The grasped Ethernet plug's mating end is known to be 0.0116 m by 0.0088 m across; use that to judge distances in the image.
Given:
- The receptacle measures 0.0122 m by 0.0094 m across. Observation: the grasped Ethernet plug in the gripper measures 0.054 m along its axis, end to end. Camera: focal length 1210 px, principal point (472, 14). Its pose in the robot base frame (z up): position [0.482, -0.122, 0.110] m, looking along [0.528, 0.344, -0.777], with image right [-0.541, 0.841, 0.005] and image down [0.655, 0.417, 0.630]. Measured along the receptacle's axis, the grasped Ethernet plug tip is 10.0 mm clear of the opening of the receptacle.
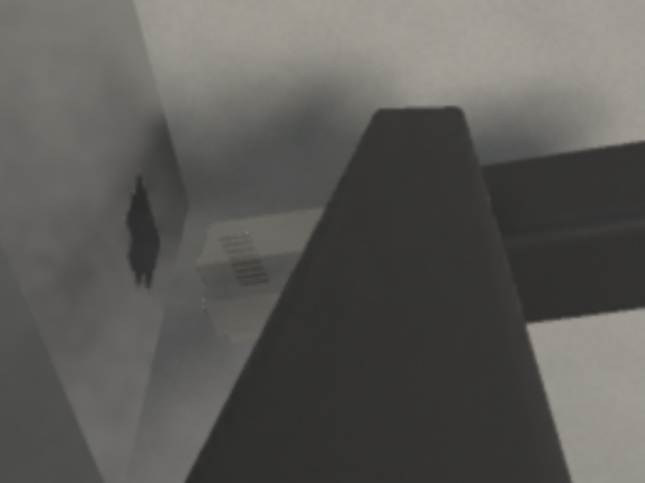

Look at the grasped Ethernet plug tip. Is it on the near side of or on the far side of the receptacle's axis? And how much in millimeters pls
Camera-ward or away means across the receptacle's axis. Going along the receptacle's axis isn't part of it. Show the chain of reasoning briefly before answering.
Tip at (219, 283), receptacle at (144, 232)
Gap along the axis ≈ 10.0 mm
Pushed straight in, it lands at (129, 286)
Its miss has a component of 13.2 px to the near side
Scale that way ≈ 2.63 px/mm
Offset = 13.2 / 2.63 = 5.0 mm
Final answer: 5.0 mm to the near side
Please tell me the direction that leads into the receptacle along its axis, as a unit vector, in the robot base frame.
[0.57, -0.82, 0.00]
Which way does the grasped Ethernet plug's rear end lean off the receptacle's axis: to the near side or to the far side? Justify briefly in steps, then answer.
If it were straight, the grasped Ethernet plug would be seen about 77° from end-on
It's seen about 68° from end-on
Its rear end leans 77 - 68 = 9° to the near side, so its tip points to the far side
Final answer: near side
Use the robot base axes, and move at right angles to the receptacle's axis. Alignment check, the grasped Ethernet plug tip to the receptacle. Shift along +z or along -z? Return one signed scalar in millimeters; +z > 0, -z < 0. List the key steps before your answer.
Move toward the bottom of the picture ≈ -6.0 mm, along [0.53, 0.37, 0.77]
Move to the far side ≈ 5.0 mm, along [0.63, 0.44, -0.64]
z: -6.0 × 0.77 + 5.0 × -0.64 = -7.8 mm
Final answer: -7.8
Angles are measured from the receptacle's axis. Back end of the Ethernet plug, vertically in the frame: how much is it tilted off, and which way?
6°, up
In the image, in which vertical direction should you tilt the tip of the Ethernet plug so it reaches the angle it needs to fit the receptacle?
Up
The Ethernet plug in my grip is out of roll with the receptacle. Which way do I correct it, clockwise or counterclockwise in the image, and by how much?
Counterclockwise, by 8°.
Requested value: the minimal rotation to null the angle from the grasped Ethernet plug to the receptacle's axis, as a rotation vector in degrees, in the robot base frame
[-1, -1, -11]
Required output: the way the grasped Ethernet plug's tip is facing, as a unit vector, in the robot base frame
[0.71, -0.70, -0.02]
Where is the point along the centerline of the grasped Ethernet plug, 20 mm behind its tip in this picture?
(393, 258)
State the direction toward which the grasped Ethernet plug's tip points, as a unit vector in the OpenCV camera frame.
[-0.97, 0.17, 0.15]
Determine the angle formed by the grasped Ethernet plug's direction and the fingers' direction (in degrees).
88
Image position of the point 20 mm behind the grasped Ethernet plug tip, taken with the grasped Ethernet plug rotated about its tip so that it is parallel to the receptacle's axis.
(399, 278)
